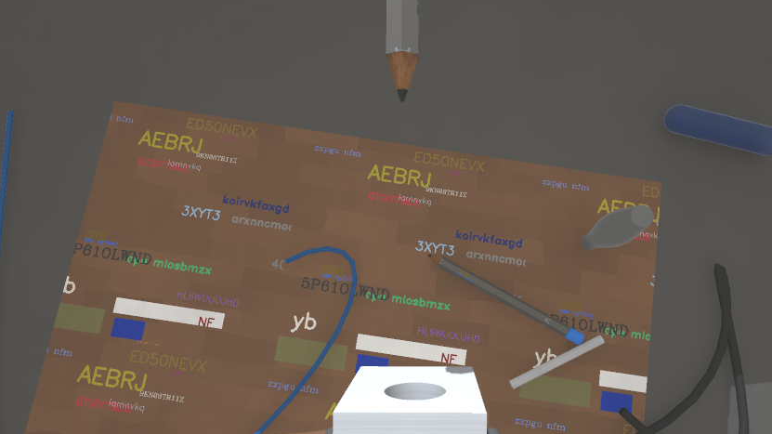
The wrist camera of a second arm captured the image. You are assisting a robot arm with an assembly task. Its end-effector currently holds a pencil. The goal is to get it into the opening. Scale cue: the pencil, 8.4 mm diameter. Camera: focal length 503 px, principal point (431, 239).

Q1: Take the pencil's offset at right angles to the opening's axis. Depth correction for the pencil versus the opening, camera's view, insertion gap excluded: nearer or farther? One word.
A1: farther

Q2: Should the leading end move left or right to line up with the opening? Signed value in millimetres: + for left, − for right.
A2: -3.3

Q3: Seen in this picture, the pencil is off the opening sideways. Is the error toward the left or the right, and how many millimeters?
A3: Toward the left, 3.3 mm

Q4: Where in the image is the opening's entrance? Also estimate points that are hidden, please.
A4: (415, 390)

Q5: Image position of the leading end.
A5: (402, 101)

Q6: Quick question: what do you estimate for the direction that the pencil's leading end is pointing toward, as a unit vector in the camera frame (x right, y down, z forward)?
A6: [-0.01, 1.00, -0.01]

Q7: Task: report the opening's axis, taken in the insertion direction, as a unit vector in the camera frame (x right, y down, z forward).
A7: [0.00, 1.00, -0.01]

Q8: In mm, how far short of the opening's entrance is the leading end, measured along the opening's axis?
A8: 68.0 mm

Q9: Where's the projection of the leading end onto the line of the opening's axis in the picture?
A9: (416, 109)

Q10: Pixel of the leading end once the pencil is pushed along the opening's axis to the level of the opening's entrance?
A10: (401, 399)

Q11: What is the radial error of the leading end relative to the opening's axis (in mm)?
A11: 7.3 mm
